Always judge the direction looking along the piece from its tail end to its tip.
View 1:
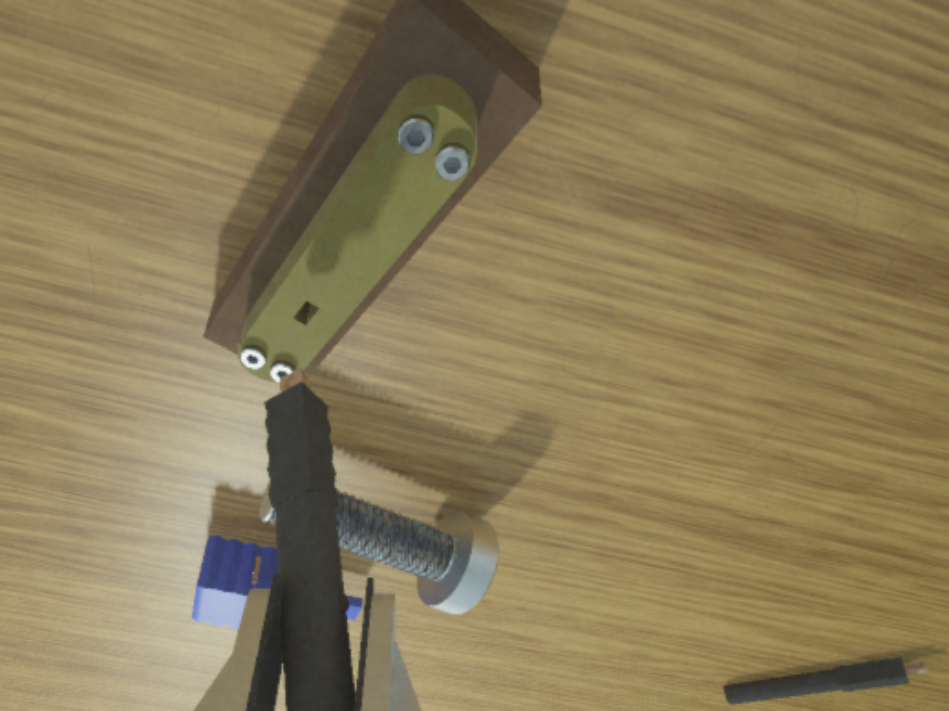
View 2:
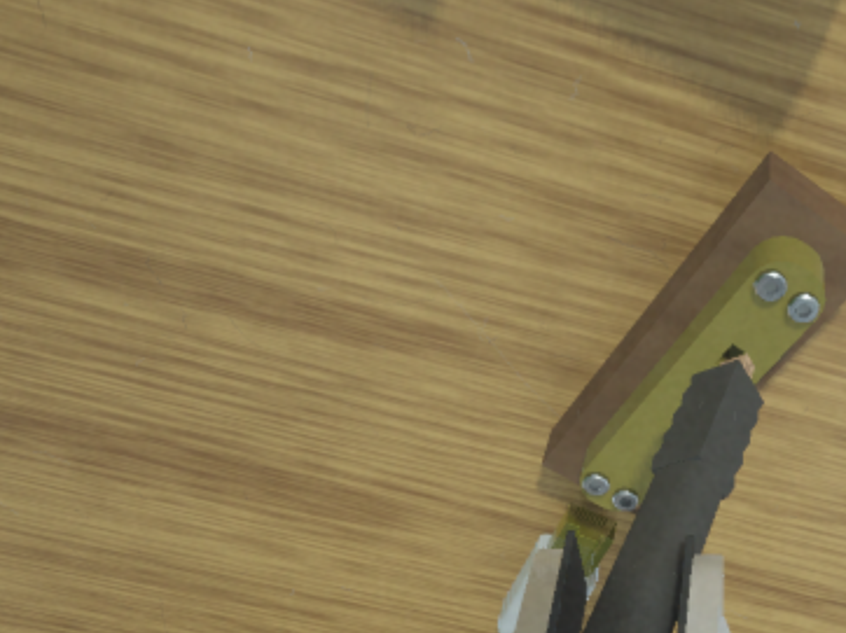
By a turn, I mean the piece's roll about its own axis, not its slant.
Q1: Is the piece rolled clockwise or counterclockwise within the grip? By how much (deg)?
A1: Counterclockwise, 29°

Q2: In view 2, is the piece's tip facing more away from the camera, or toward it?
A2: Away

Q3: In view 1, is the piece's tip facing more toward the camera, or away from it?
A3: Away
